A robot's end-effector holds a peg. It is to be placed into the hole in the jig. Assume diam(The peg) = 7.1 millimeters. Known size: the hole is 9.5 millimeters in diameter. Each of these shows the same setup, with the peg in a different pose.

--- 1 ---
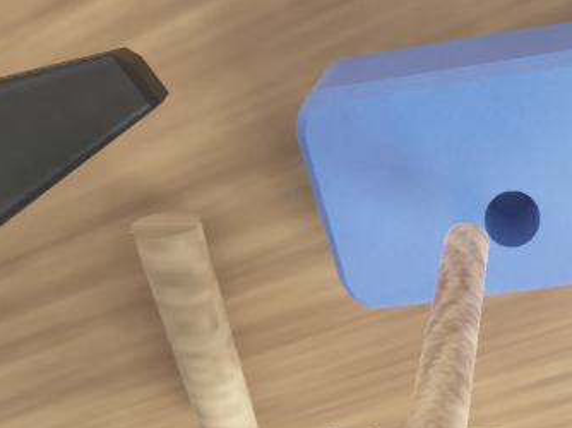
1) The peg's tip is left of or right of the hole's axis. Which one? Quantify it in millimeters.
Left, 7.5 mm

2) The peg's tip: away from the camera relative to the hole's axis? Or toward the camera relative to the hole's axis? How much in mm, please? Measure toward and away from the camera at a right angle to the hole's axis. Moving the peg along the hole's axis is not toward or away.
Away, 0.2 mm

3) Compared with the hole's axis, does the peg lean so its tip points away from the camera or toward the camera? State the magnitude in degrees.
Toward, 5 deg

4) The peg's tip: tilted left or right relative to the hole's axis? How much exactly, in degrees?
Right, 4 deg
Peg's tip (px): (466, 243)
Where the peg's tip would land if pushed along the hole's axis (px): (467, 221)

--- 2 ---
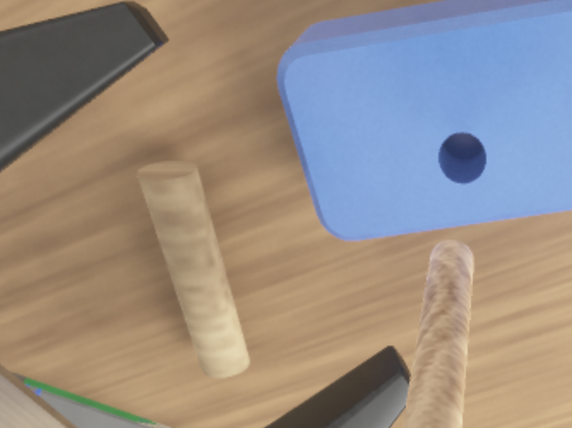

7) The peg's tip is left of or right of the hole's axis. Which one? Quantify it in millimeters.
Left, 0.6 mm

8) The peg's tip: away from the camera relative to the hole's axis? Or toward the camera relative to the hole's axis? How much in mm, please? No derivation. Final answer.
Away, 3.9 mm

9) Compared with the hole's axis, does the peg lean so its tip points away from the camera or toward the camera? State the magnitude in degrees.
Toward, 3 deg

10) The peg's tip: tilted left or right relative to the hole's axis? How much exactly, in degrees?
Right, 1 deg
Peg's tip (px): (452, 260)
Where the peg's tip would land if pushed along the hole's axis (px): (457, 178)

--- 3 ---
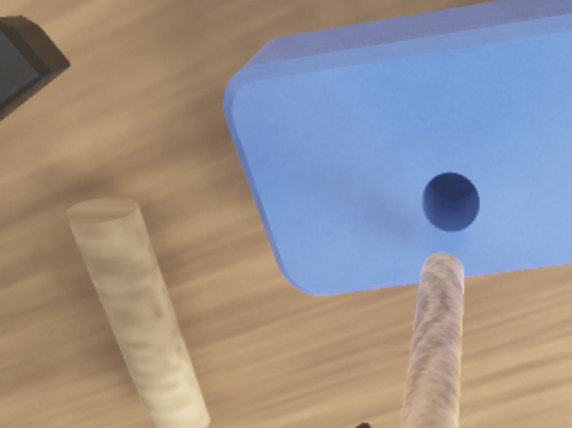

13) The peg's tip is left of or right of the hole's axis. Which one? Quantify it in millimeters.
Left, 0.3 mm

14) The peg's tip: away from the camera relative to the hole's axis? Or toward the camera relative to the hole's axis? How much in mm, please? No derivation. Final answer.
Away, 8.8 mm

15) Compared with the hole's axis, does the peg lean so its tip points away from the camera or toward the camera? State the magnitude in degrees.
0 deg

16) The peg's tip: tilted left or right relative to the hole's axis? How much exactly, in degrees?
0 deg
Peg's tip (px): (442, 273)
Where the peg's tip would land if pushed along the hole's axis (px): (444, 254)

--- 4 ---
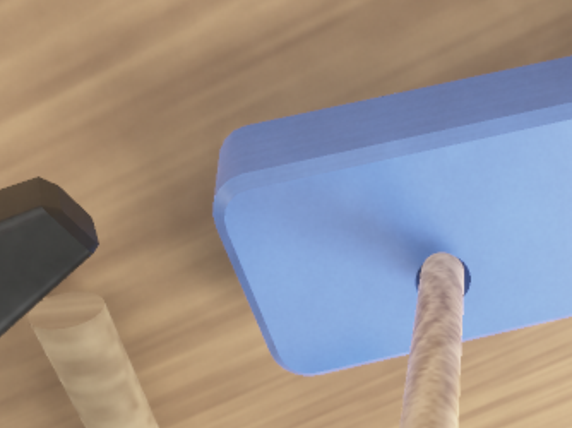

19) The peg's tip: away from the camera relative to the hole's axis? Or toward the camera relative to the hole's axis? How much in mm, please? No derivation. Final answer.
Toward, 2.3 mm

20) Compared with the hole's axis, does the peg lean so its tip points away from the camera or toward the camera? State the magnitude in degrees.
Away, 6 deg

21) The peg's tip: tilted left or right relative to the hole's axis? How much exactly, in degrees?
Right, 10 deg
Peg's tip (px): (442, 273)
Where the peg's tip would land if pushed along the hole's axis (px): (441, 268)

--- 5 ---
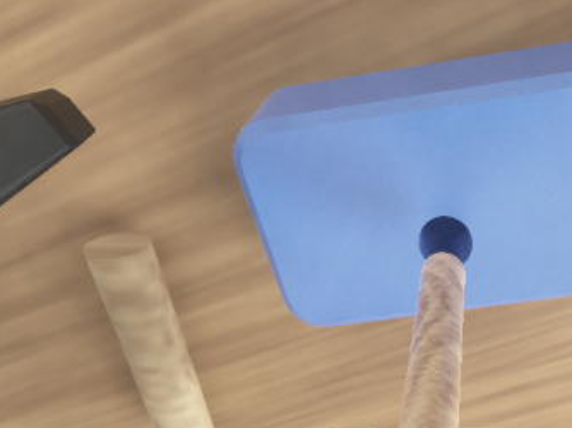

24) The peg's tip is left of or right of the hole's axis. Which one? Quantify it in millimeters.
Right, 0.1 mm

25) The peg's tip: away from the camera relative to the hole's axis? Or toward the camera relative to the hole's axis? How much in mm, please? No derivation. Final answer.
Away, 0.7 mm

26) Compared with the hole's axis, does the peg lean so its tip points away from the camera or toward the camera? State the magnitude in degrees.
0 deg

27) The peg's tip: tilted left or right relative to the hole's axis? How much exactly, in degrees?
0 deg
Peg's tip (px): (443, 273)
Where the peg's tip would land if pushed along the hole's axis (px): (445, 247)

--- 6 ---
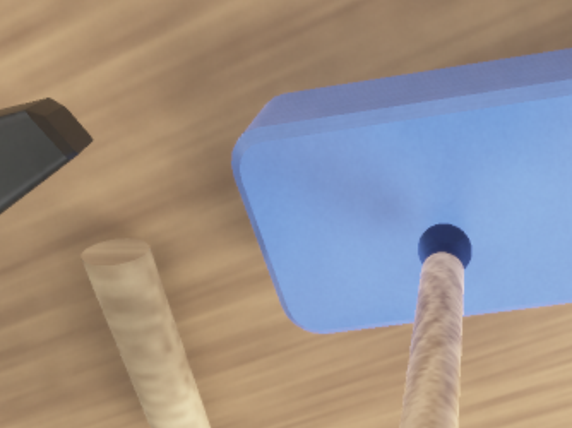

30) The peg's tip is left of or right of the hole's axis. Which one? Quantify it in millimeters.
0.0 mm

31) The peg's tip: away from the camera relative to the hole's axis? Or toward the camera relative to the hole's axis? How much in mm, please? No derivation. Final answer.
0.0 mm

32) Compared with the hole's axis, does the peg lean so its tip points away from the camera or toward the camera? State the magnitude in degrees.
0 deg

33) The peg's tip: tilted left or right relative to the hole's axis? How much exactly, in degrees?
0 deg
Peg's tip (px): (442, 273)
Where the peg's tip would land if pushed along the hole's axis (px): (444, 250)

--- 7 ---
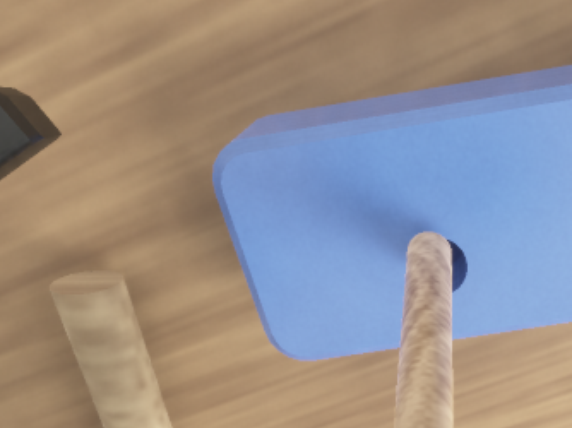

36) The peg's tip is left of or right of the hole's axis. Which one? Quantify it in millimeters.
Left, 1.6 mm

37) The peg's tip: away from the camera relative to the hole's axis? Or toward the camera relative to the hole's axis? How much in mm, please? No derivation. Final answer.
Toward, 2.6 mm

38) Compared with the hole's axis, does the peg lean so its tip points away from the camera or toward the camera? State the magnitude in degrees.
Toward, 10 deg
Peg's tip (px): (429, 253)
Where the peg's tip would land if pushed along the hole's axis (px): (429, 250)

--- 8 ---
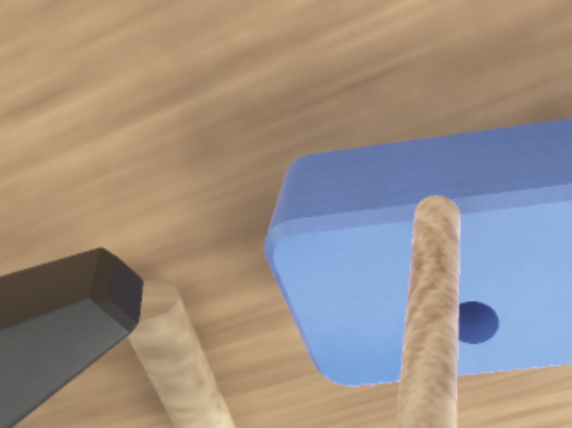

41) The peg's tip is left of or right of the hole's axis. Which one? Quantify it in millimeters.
Left, 6.5 mm

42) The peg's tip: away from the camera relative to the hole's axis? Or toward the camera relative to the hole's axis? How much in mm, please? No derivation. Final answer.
Toward, 20.0 mm

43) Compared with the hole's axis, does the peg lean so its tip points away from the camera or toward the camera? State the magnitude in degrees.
0 deg

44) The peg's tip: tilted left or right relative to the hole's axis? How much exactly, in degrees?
Left, 1 deg
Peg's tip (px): (437, 217)
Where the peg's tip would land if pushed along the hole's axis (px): (437, 216)
